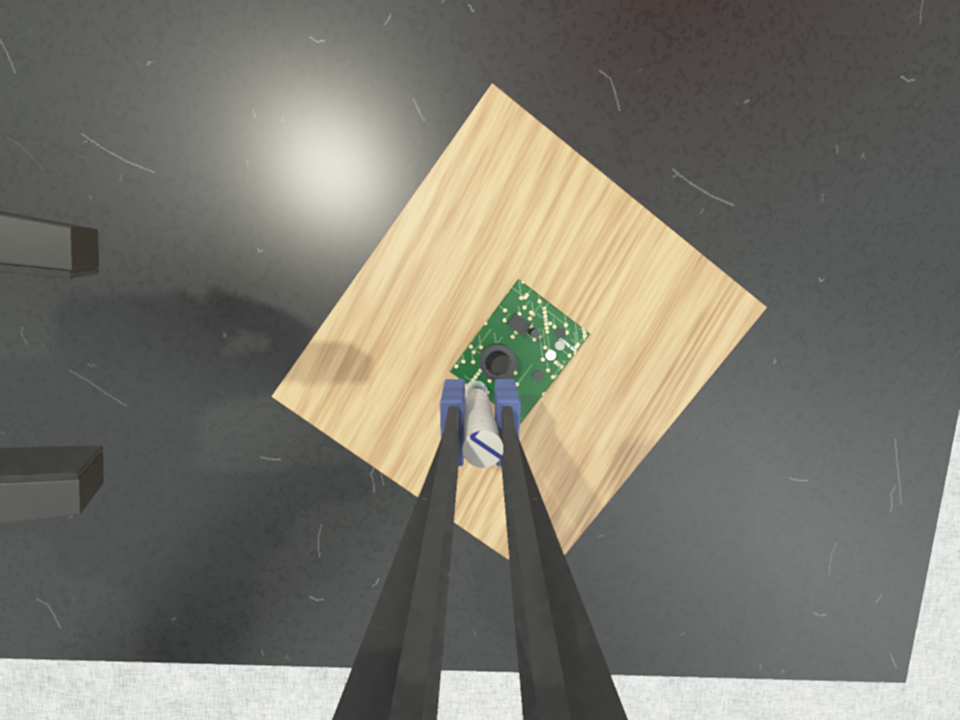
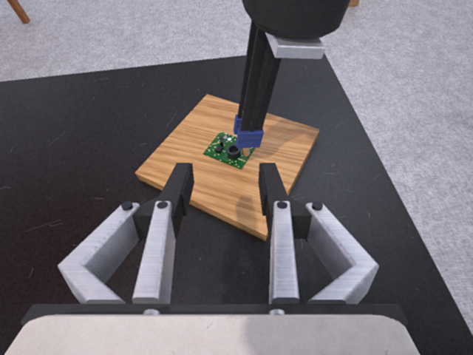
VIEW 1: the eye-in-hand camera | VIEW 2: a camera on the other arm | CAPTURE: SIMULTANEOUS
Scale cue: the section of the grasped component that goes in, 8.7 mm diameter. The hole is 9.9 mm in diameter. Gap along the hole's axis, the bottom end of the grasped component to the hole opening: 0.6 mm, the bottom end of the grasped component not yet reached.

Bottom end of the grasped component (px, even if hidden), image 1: (475, 391)
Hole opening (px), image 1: (497, 363)
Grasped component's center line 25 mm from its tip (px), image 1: (478, 413)
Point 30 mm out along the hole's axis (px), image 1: (503, 376)
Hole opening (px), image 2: (233, 149)
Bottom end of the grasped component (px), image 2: (245, 153)
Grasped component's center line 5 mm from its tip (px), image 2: (245, 149)
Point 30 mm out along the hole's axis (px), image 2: (231, 127)
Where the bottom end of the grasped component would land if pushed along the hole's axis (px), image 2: (245, 153)
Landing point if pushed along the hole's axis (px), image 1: (475, 390)
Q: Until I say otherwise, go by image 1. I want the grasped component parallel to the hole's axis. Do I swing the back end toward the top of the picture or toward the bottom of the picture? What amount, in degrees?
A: 6.1° up
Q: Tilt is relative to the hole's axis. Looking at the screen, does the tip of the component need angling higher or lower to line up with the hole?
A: Lower
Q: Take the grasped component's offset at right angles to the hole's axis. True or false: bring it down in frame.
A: False
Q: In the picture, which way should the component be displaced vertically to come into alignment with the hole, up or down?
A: Up
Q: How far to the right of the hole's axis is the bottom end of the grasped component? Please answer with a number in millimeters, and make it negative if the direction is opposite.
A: -9
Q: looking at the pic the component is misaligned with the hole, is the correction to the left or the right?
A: to the right
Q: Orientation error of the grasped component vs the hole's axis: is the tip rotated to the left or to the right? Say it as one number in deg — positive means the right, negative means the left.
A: -1.4
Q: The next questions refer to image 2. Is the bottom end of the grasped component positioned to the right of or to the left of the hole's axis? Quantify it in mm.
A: 11 mm right
